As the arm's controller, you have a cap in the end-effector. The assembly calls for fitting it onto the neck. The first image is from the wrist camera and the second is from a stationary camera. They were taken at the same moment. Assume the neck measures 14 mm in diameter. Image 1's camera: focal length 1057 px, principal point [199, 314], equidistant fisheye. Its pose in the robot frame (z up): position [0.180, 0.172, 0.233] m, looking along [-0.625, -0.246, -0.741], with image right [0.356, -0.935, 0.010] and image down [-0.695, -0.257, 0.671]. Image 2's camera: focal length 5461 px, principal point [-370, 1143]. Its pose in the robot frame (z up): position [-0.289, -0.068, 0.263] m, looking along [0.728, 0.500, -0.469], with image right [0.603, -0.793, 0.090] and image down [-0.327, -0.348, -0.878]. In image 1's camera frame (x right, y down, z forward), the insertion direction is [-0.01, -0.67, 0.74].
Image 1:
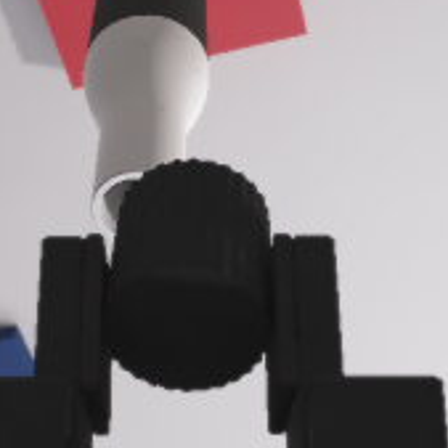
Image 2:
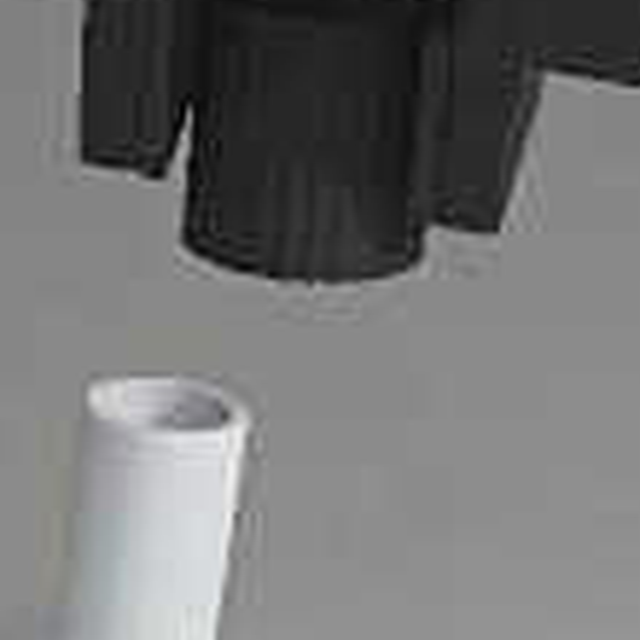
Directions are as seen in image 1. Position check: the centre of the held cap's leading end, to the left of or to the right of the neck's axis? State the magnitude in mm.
Right, 8 mm

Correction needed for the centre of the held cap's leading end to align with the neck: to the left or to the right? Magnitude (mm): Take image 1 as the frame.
Left, 8 mm

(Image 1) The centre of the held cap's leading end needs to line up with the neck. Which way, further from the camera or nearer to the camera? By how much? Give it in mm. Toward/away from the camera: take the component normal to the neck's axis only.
Further, 8 mm

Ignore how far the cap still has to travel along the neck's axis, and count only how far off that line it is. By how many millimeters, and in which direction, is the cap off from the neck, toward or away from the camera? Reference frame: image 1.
8 mm toward the camera

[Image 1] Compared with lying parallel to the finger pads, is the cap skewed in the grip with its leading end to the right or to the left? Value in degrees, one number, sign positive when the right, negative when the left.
3
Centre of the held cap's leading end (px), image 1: [194, 221]
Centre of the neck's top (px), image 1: [137, 210]
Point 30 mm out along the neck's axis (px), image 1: [129, 351]
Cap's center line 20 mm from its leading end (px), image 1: [186, 322]
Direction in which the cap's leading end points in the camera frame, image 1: [0.05, -0.67, 0.74]
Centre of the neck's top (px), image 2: [165, 405]
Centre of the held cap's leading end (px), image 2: [302, 245]
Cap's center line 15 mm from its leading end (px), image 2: [319, 69]
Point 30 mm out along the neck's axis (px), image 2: [215, 57]
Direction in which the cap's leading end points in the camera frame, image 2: [-0.04, 0.89, 0.46]
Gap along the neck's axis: 13 mm
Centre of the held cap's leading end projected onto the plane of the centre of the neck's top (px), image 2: [279, 394]
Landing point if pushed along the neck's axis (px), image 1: [193, 166]

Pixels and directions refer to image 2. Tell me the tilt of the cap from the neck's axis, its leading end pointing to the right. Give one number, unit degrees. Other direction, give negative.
3

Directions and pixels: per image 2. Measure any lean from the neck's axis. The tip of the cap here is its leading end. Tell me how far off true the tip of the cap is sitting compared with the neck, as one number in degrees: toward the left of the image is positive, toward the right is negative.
-3°
